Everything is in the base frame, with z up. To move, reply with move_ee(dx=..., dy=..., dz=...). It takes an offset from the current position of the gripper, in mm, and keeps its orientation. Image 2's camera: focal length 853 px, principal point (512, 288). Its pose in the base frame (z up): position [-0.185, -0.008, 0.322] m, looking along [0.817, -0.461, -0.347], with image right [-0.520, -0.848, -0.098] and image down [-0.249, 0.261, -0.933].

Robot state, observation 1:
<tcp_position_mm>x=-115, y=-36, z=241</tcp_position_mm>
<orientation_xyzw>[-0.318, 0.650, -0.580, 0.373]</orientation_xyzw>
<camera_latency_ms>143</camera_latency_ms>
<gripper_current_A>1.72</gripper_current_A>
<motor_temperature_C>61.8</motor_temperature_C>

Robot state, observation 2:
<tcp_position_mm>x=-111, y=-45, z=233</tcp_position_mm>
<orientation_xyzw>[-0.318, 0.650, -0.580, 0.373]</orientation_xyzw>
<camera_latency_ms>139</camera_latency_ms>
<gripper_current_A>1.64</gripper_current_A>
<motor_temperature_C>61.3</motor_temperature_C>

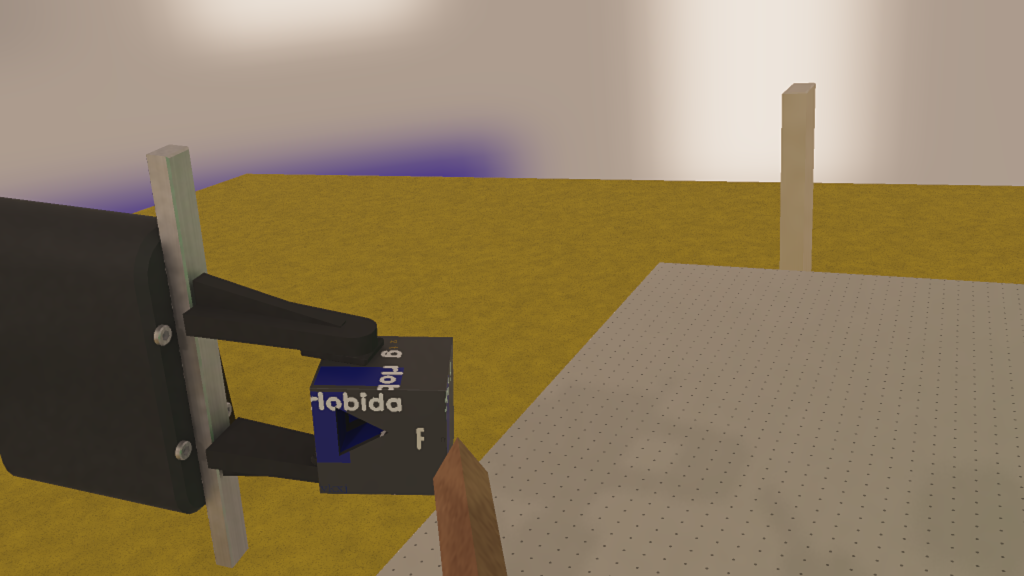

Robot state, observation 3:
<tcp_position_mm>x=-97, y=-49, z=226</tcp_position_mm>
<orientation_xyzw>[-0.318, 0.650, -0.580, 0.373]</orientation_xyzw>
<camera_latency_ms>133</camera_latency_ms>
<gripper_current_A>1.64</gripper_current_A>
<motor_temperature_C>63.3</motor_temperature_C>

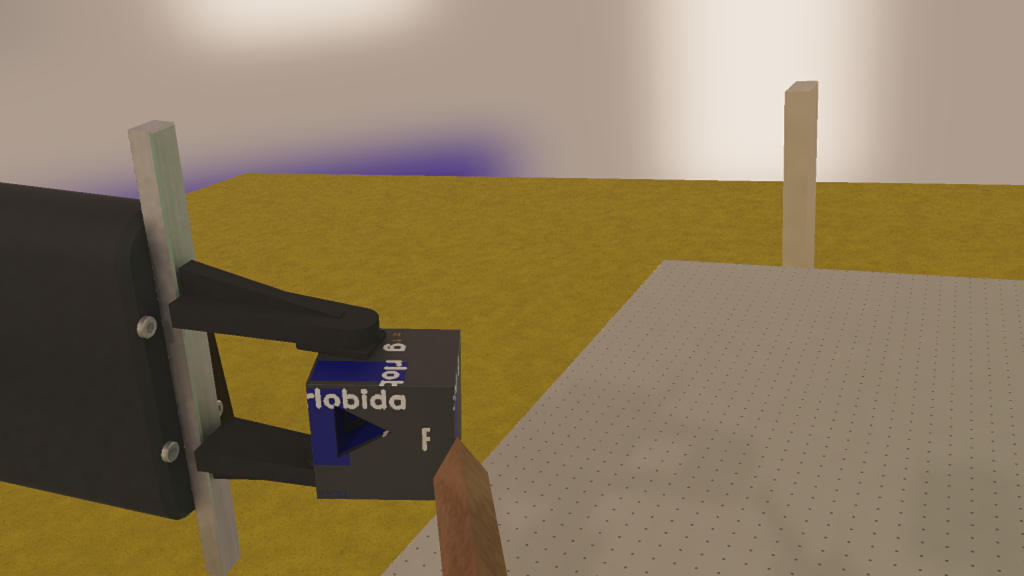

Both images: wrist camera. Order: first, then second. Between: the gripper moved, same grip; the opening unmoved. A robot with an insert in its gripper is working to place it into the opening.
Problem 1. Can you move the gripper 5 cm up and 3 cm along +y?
move_ee(dx=0, dy=30, dz=50)
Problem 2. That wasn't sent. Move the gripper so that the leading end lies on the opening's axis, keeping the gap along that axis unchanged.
move_ee(dx=12, dy=19, dz=2)
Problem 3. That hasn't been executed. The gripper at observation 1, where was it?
x=-115, y=-36, z=241
